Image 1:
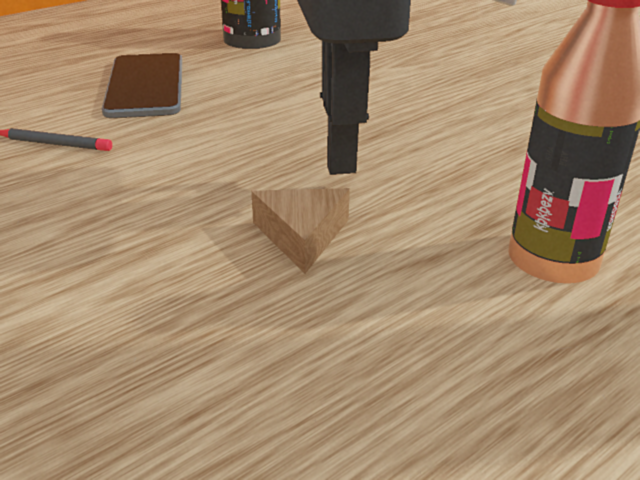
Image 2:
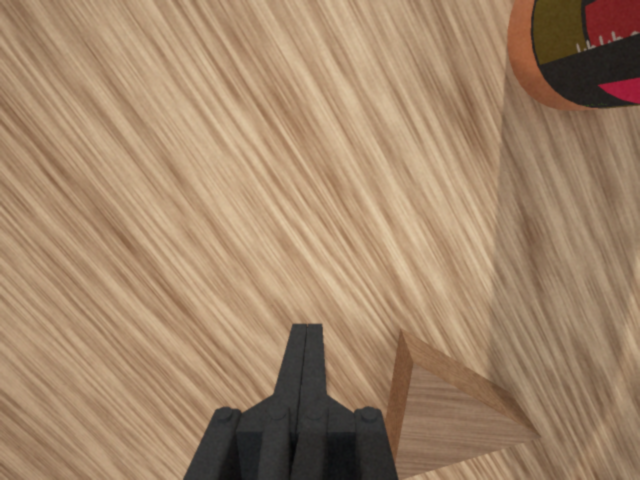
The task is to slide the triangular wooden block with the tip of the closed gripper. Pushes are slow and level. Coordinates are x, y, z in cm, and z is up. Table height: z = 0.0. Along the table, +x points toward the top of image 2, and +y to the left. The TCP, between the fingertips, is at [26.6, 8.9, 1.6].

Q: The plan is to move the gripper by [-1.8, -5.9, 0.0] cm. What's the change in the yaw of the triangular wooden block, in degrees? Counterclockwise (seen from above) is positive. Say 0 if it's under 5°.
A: -25

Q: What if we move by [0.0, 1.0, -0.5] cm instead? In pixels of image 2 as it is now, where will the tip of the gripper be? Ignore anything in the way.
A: [286, 336]

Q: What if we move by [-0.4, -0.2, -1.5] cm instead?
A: [313, 331]
